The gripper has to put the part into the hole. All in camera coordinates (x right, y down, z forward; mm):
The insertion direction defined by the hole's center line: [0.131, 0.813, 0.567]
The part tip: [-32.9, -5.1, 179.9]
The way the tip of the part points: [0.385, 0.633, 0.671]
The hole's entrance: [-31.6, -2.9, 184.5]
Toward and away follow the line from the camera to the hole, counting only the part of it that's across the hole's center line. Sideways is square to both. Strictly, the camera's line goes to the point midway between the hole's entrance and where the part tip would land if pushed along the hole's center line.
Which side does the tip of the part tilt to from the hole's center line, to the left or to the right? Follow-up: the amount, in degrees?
right, 18°
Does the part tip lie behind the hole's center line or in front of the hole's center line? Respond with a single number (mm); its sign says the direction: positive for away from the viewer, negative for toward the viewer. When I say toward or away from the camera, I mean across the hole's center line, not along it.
-2
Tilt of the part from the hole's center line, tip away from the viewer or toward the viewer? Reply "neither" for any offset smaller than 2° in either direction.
away
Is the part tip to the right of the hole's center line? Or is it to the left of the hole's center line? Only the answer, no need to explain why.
left
